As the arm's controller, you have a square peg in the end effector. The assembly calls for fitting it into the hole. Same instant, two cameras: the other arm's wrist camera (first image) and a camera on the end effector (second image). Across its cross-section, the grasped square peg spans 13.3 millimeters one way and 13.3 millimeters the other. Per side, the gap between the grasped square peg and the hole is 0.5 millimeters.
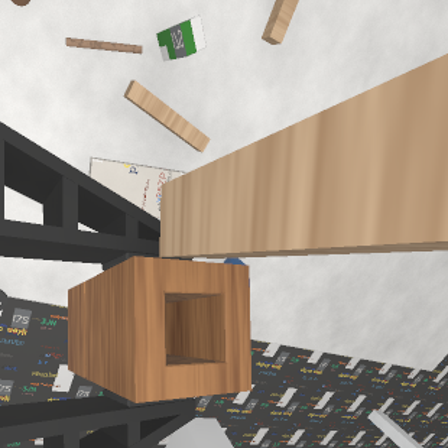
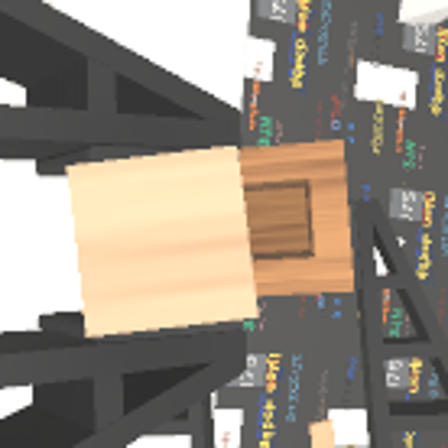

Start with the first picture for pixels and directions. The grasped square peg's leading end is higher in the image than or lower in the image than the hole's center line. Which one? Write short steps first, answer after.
Leading end at (190, 223), hole at (197, 328)
Gap along the axis ≈ 1.8 mm
Pushed straight in, it lands at (185, 226)
Its miss has a component of 101.8 px toward the top of the picture
Scale that way ≈ 4.95 px/mm
Offset = 101.8 / 4.95 = 20.6 mm
=> higher
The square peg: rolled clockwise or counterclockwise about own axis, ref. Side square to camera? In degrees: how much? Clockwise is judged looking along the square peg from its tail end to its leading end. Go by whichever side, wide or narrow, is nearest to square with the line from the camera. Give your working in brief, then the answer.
Across its leading end, its midline runs from (189, 257) to (191, 188)
Square to the camera, that would run from (195, 257) to (184, 188)
So it's rolled about 13° clockwise
=> clockwise, 13 degrees
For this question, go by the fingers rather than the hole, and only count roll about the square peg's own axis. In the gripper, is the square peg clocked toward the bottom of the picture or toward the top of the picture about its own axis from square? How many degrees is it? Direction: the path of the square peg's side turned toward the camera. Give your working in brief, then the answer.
Across its leading end, its midline runs from (189, 257) to (191, 188)
Square in the fingers, that would run from (186, 257) to (193, 189)
So it's rolled about 5° toward the bottom of the picture
=> down, 5 degrees
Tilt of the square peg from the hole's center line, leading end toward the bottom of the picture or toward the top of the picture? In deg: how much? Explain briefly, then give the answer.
Leading end at (190, 223)
30 mm back along its center line: (324, 195)
If it were straight, that would be at (323, 152)
The difference has a component of 41.7 px toward the bottom of the picture
At about 8.53 px/mm, that's 41.7 / 8.53 = 4.9 mm
Its tail end leans asin(4.9 / 30) = 9° that way, so its leading end points toward the top of the picture
=> up, 9 degrees
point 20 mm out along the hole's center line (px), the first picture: (270, 327)
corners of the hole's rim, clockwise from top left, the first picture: (165, 292), (225, 294), (226, 361), (166, 365)
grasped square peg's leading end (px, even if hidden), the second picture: (160, 241)
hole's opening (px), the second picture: (271, 220)
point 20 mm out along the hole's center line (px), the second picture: (268, 220)
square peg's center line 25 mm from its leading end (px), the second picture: (160, 241)
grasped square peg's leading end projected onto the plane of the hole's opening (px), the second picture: (162, 241)
